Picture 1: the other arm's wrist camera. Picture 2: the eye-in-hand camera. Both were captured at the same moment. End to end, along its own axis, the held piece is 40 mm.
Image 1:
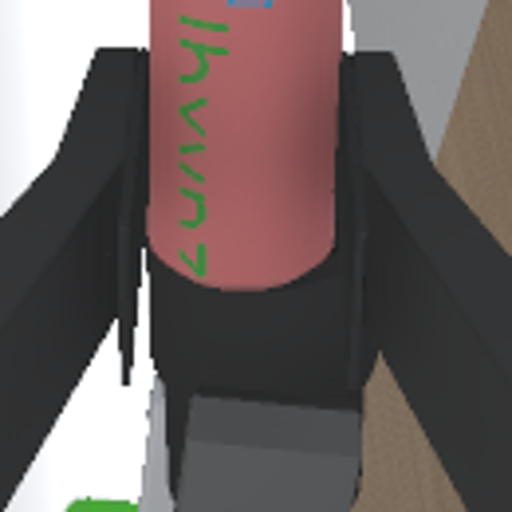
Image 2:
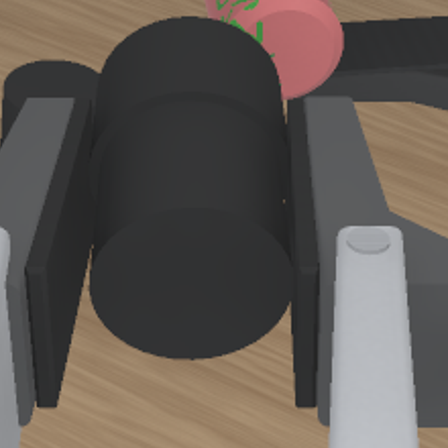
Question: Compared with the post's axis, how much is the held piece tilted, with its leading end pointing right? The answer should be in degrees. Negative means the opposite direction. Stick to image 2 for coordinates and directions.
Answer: 6.4
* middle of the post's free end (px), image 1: (240, 250)
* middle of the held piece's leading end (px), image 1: (263, 216)
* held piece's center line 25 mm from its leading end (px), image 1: (264, 381)
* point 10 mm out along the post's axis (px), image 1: (239, 329)
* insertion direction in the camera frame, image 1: [0.02, -0.91, -0.42]
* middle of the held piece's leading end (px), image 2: (189, 93)
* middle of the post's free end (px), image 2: (284, 54)
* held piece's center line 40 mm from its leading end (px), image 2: (191, 284)
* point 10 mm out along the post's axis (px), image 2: (297, 89)
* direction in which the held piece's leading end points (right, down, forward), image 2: [-0.05, -0.50, 0.87]
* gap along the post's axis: 4.8 mm
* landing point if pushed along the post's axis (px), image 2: (185, 76)
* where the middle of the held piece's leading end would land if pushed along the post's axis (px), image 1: (264, 179)
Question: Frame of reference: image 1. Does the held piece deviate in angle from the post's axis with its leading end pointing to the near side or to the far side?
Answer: near side
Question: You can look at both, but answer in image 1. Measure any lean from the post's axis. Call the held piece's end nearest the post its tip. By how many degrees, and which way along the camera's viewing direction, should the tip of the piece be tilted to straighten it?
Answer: 6.3° away from the camera
